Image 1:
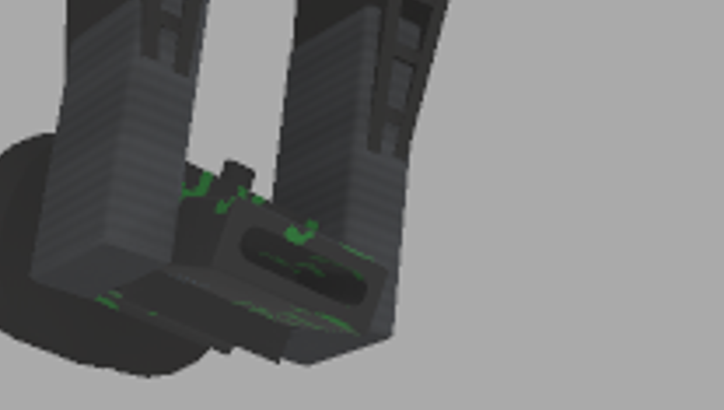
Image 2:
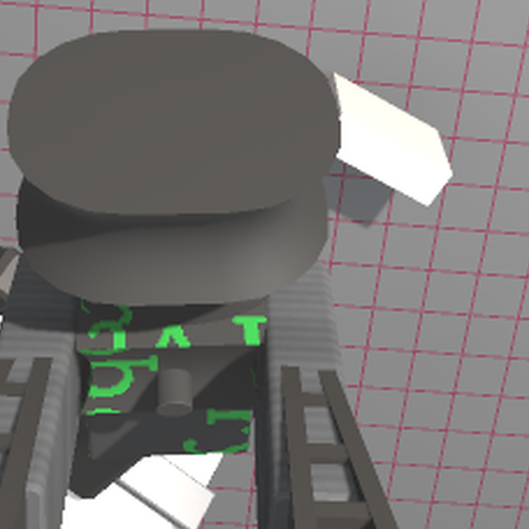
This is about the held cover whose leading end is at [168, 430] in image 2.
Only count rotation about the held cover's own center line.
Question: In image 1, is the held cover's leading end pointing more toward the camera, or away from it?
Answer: Toward
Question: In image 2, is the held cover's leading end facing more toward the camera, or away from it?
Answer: Away
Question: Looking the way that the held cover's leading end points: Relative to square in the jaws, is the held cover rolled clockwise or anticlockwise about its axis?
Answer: Anticlockwise
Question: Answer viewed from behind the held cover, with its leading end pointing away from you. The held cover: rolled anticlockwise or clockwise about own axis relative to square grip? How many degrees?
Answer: Anticlockwise, 5°
